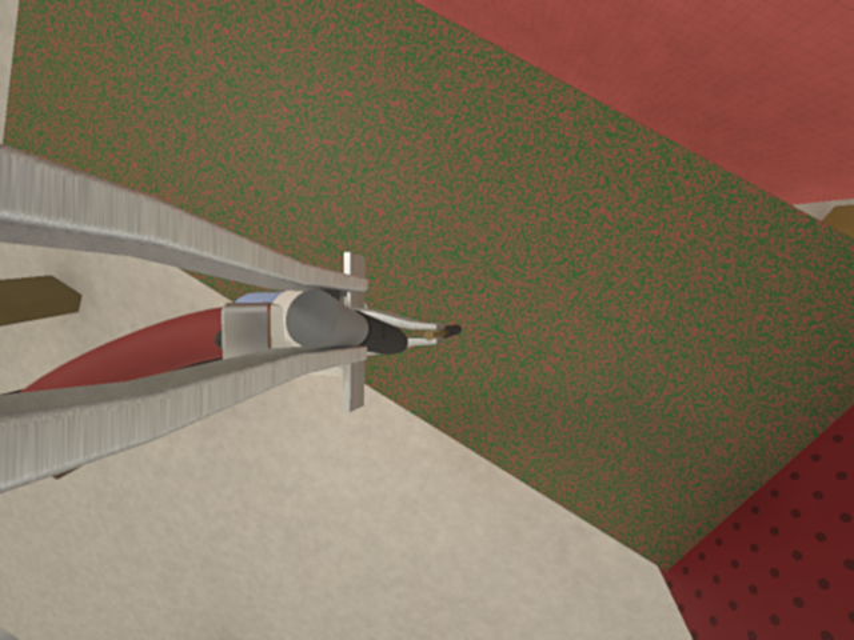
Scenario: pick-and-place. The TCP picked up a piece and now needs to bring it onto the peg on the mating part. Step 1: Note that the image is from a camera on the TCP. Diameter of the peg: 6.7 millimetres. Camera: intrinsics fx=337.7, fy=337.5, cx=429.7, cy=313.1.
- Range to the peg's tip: 22.9 cm
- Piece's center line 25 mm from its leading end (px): (380, 337)
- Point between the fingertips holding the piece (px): (348, 318)
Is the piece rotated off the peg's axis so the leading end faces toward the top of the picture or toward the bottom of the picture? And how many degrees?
8° down
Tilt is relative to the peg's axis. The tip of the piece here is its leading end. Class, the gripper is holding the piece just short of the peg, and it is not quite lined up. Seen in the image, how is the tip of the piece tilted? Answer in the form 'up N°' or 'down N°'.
down 8°
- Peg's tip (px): (428, 335)
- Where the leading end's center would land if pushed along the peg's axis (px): (426, 335)
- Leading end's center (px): (397, 342)
